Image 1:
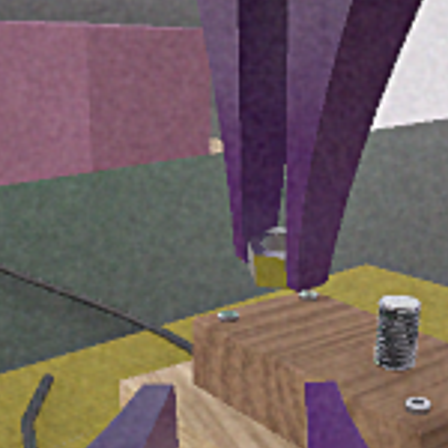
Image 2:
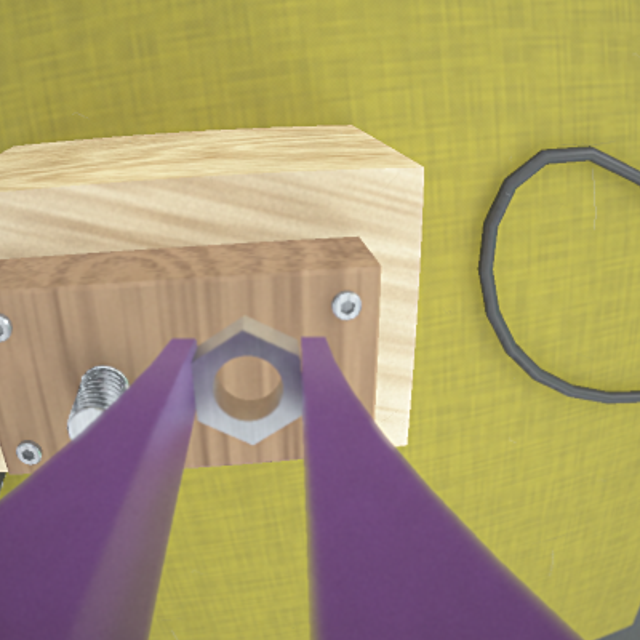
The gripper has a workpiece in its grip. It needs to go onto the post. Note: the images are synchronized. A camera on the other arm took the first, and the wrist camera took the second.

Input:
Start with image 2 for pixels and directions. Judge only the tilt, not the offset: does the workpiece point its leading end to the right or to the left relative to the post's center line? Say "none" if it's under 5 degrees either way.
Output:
right

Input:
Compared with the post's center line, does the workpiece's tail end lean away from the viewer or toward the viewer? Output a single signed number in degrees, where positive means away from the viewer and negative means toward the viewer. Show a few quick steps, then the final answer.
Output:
Leading end at (249, 370)
10 mm back along its center line: (247, 399)
If it were straight, that would be at (255, 412)
The difference has a component of 11.2 px toward the viewer
At about 7.4 px/mm, that's 11.2 / 7.4 = 1.5 mm
Its tail end leans asin(1.5 / 10) = 9° that way, so its leading end points away from the viewer
Answer: -9

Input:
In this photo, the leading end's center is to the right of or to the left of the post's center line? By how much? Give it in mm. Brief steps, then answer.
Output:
Leading end at (249, 370), post at (94, 432)
Gap along the axis ≈ 1.3 mm
Pushed straight on, it lands at (248, 365)
Its miss has a component of 149.6 px to the right
Scale that way ≈ 7.46 px/mm
Offset = 149.6 / 7.46 = 20.1 mm
Answer: right, 20.1 mm

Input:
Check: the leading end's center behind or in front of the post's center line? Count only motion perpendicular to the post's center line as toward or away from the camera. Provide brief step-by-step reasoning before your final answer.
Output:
Image 2: leading end at (249, 370), post at (94, 432)
Image 1: leading end at (284, 273), post at (399, 301)
Let g be the gap along the axis, d the offset away from image 2's camera, and s the offset to the right in image 2
s ≈ 20.0 mm
In image 2 it looks -12.6 mm out along the axis: 0.59 g + 0.79 d - 0.15 s = -12.6
In image 1 it looks 3.6 mm out along the axis: 0.95 g + 0.2 d + 0.25 s = 3.6
Solving: g = 1.3 mm, d = -13.1 mm
Answer: in front
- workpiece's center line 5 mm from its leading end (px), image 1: (283, 250)
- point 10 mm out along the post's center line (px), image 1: (404, 249)
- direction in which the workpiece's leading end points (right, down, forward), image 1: [0.03, 0.87, 0.49]
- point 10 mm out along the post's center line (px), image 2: (83, 477)
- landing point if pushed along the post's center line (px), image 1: (284, 280)

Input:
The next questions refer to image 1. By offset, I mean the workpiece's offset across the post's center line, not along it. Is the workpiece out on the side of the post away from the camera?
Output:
Yes

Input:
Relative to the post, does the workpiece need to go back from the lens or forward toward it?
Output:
Forward toward the lens, 9.0 mm.
